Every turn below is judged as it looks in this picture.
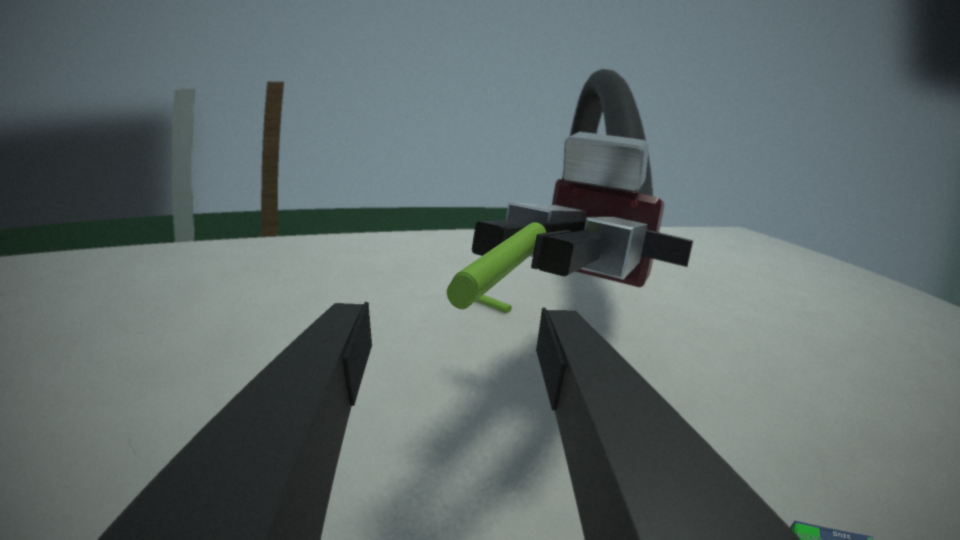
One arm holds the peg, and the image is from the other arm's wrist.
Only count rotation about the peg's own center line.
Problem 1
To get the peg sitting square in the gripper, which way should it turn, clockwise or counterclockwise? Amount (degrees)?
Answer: 28 degrees counterclockwise
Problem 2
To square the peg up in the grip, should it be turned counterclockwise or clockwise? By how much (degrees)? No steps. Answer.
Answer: 28 degrees counterclockwise
